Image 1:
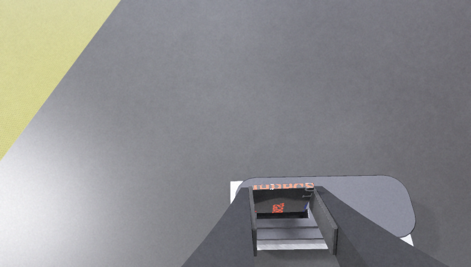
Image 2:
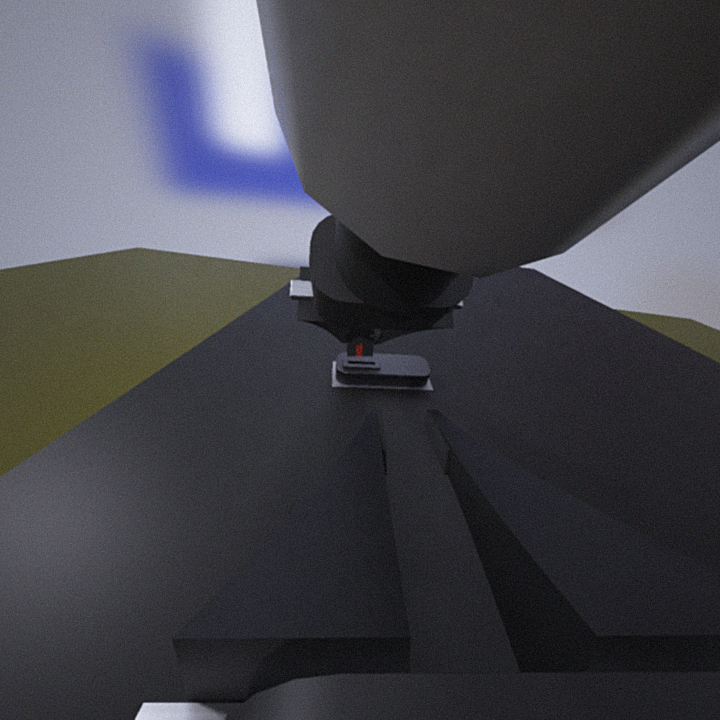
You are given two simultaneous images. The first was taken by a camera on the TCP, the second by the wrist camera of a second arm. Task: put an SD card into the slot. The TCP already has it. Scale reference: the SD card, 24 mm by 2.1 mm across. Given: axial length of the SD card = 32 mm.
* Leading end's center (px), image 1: [279, 210]
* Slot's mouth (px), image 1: [282, 214]
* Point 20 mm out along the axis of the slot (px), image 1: [287, 203]
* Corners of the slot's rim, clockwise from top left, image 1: [256, 210], [307, 209], [308, 217], [256, 218]
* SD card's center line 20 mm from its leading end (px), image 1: [281, 196]
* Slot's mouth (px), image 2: [361, 362]
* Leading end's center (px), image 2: [359, 356]
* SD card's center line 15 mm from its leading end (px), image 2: [360, 342]
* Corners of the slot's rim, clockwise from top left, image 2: [347, 360], [374, 361], [375, 364], [347, 363]
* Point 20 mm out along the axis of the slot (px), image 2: [363, 345]
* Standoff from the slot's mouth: 7.4 mm
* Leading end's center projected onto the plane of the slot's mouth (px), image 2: [358, 362]
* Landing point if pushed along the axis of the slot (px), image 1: [277, 214]

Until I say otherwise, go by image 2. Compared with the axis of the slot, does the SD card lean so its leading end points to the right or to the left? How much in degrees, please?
3.8 degrees right

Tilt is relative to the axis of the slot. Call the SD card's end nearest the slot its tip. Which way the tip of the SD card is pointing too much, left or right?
It points too much to the right.

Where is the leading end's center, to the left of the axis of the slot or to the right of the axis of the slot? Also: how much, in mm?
2.4 mm left

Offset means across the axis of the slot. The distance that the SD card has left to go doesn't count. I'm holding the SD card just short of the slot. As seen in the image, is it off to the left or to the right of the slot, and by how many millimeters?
To the left, 2.4 mm

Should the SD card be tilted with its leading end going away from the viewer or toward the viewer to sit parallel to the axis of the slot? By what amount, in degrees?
2.5 degrees away

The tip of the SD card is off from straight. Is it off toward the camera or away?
toward

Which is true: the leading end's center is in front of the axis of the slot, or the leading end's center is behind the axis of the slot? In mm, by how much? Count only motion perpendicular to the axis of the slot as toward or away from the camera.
0.3 mm in front

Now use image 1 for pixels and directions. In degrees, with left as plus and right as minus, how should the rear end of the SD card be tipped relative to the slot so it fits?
-3.5°

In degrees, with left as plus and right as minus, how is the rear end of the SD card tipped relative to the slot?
+3.5°
